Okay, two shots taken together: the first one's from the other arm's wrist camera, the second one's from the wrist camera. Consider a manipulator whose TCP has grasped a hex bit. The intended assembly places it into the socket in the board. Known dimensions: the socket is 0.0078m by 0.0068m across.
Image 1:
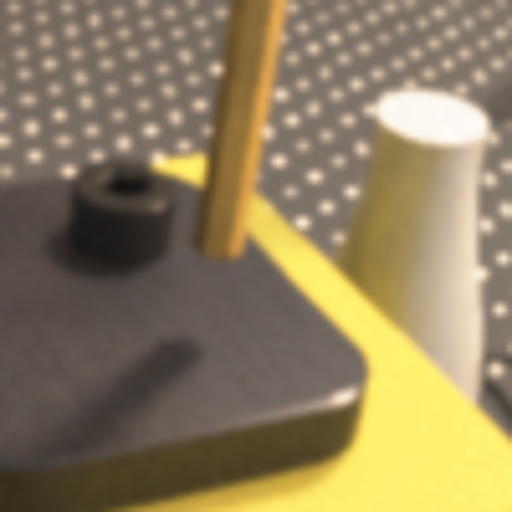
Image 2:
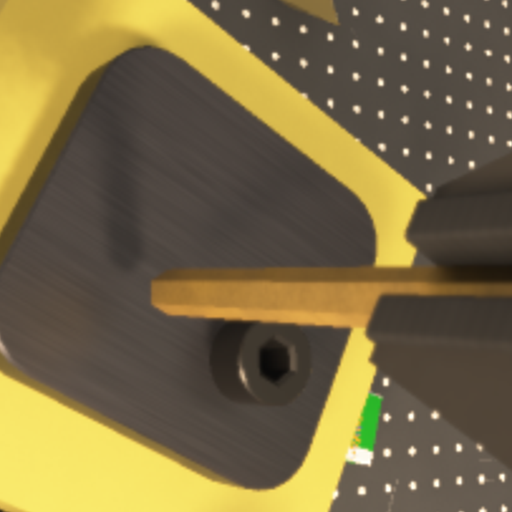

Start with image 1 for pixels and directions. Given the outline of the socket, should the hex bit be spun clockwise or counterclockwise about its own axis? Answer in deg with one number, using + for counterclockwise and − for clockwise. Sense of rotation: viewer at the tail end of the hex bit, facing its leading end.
0
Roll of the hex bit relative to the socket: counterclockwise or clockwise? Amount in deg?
0°
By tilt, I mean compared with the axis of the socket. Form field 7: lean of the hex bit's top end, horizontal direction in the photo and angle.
Right, 3°
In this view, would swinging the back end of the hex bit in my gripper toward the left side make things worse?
No
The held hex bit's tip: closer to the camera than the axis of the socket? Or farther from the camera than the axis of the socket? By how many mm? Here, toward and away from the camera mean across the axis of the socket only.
Closer, 23 mm
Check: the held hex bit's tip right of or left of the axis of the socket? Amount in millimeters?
Right, 15 mm
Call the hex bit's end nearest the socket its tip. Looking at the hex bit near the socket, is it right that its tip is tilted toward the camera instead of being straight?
Yes
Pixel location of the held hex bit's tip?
[216, 250]
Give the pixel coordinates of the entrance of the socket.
[124, 183]
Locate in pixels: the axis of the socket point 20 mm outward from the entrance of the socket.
[135, 65]
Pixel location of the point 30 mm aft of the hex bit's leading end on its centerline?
[250, 53]
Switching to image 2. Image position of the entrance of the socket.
[277, 360]
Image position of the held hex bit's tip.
[166, 291]
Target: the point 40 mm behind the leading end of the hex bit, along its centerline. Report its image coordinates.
[325, 296]
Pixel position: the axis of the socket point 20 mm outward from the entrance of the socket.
[352, 359]
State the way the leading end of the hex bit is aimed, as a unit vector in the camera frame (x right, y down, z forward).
[-0.57, 0.03, 0.82]
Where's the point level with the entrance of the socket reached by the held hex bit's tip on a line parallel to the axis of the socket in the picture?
[156, 293]
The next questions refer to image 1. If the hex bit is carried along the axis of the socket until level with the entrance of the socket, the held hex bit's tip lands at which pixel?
[213, 270]
